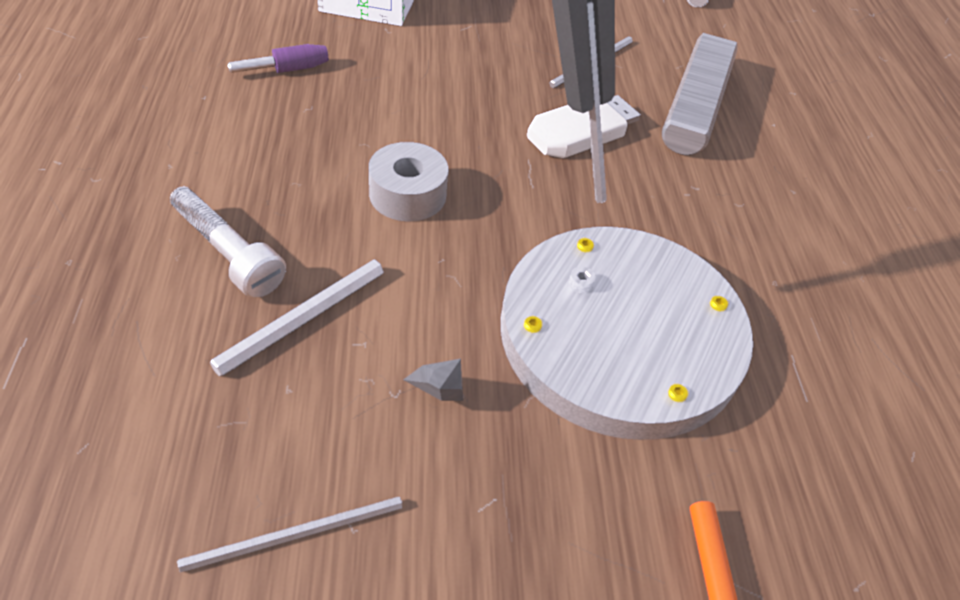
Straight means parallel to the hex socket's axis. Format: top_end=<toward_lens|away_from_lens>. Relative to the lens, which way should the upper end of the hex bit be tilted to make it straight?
top_end=toward_lens
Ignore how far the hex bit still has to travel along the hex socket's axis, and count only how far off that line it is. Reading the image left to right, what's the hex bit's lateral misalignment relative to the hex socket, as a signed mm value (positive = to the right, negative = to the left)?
-1 mm
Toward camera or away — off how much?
2 mm away from the camera.
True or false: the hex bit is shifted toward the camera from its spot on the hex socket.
False
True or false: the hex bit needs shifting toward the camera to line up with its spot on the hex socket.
True
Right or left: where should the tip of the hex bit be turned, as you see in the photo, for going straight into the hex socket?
left
